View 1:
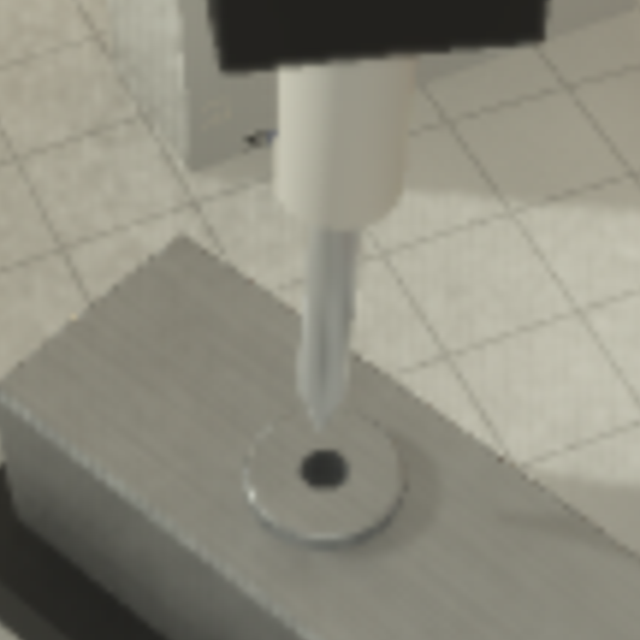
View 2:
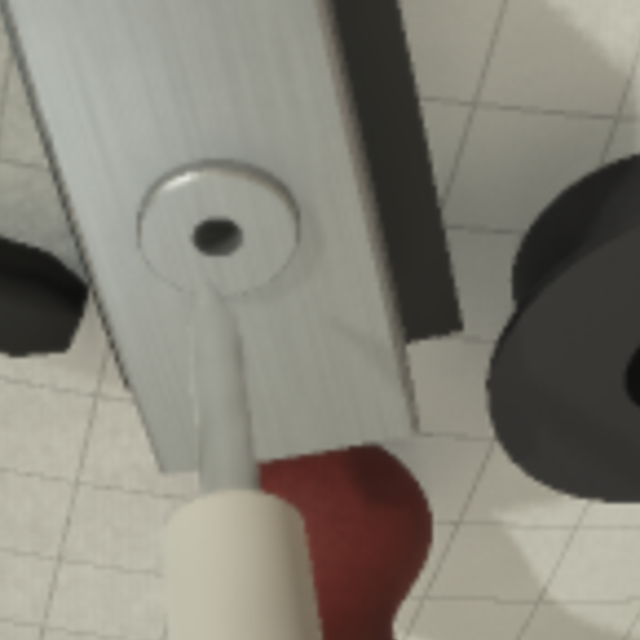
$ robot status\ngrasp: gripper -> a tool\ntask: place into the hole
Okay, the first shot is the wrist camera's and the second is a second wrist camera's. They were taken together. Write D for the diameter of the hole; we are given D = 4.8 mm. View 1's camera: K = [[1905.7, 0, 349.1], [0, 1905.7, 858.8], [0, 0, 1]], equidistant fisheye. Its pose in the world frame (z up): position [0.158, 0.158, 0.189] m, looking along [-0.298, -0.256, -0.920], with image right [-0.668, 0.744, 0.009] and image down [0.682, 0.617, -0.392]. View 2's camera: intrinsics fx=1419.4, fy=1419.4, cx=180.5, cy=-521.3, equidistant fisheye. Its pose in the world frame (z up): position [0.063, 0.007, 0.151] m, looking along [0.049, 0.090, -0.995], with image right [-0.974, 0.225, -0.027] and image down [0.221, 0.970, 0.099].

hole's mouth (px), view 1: (324, 469)
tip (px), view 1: (319, 430)
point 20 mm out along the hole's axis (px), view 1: (324, 338)
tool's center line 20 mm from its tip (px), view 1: (330, 284)
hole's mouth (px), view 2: (218, 237)
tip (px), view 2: (210, 283)
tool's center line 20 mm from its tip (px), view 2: (224, 431)
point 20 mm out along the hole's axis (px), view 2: (216, 373)
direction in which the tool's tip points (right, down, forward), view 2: [-0.04, -0.09, 0.99]
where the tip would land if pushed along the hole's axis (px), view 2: (210, 239)
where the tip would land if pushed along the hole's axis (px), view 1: (320, 474)
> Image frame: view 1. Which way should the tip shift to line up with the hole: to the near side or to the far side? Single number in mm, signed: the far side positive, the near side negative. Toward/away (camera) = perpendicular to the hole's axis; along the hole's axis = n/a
0.5
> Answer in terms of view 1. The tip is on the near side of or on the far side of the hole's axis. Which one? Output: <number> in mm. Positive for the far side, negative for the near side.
-0.5
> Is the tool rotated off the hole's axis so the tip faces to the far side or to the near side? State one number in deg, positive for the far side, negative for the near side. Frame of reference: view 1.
-2
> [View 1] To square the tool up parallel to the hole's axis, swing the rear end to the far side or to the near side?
near side
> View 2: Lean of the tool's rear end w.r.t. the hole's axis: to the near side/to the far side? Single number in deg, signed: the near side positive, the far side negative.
0
